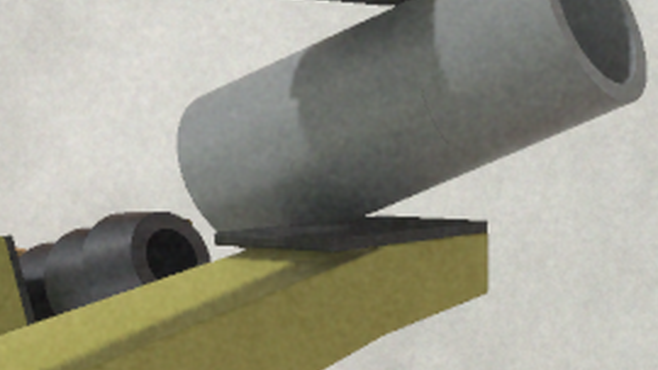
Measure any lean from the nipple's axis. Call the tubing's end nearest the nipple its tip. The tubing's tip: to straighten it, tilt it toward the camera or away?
Away, by 3°.
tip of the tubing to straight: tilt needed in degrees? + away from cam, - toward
+3°
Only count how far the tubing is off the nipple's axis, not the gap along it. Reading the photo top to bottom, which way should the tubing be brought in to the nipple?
Toward the bottom
